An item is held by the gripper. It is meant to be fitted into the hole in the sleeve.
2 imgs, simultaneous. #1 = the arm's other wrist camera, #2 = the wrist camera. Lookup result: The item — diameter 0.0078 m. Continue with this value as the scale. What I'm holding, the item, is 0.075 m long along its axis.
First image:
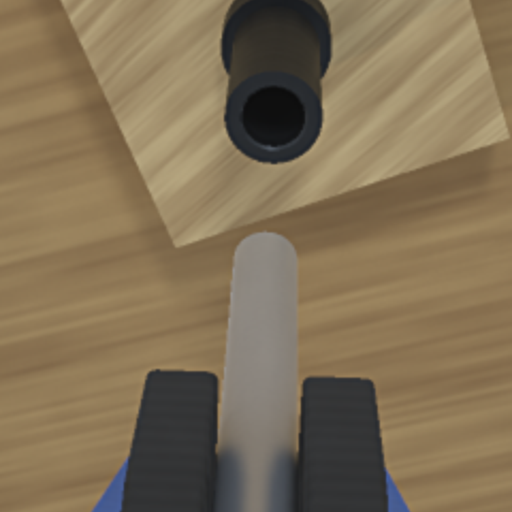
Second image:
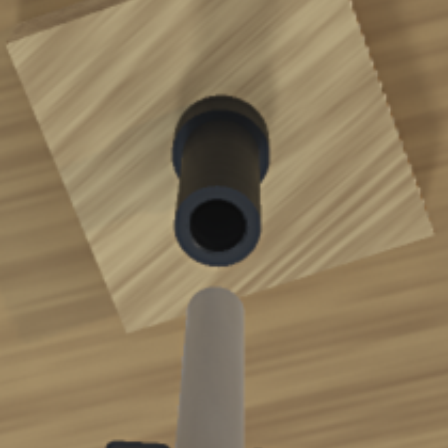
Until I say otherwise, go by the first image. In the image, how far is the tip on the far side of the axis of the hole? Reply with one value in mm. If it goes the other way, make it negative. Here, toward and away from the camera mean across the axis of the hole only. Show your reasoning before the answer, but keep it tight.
The first image: tip at [265, 260], hole at [273, 118]
The second image: tip at [215, 313], hole at [217, 226]
Let g be the gap along the axis, d the offset away from the first image's camera, and s the offset to the right in the first image
s ≈ -0.3 mm
In the first image it looks 17.1 mm out along the axis: 0.38 g + 0.93 d = 17.1
In the second image it looks 11.3 mm out along the axis: 0.43 g - 0.9 d = 11.3
Solving: g = 34.9 mm, d = 4.1 mm
Final answer: 4.1
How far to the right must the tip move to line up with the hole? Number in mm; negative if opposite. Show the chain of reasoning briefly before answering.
Tip at [265, 260], hole at [273, 118]
Gap along the axis ≈ 34.9 mm
Pushed straight in, it lands at [270, 145]
Its miss has a component of 2.1 px to the left
Scale that way ≈ 6.93 px/mm
Offset = 2.1 / 6.93 = 0.3 mm
Final answer: 0.3
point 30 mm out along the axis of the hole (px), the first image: [269, 211]
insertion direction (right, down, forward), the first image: [0.03, -0.53, 0.84]
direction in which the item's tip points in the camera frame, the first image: [0.03, -0.53, 0.84]
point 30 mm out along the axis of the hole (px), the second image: [213, 322]
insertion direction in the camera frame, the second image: [0.05, -0.21, 0.98]
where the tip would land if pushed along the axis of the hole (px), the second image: [220, 203]
